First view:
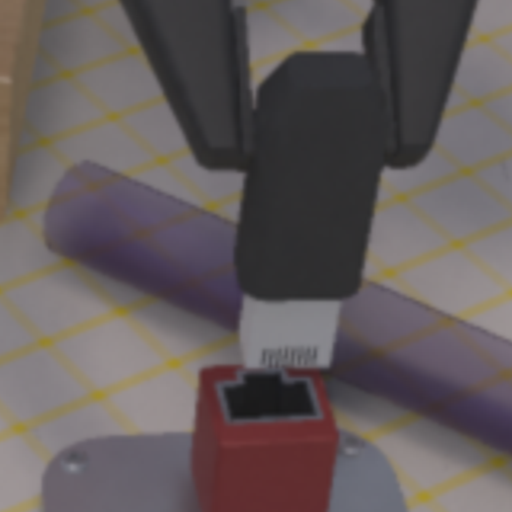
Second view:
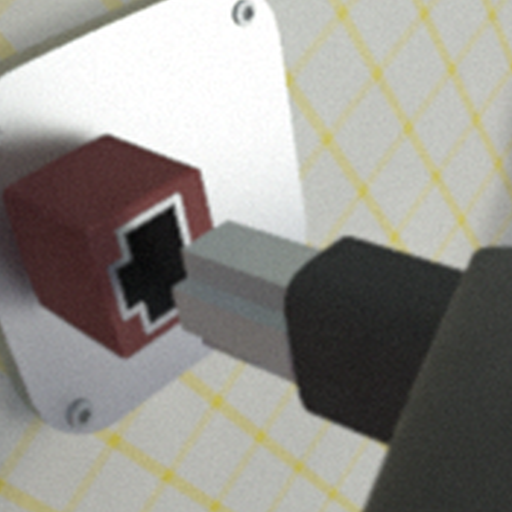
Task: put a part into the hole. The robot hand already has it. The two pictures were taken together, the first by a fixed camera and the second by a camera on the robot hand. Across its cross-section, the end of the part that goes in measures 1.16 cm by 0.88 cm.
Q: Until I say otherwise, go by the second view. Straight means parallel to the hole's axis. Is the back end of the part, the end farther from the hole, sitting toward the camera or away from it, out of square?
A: Away from it

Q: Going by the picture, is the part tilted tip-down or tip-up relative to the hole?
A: tip-down

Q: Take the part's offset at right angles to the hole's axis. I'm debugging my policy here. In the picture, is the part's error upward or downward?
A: Upward

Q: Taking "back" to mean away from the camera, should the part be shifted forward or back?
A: back

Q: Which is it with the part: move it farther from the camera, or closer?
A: Move it farther from the camera, 0.9 mm.
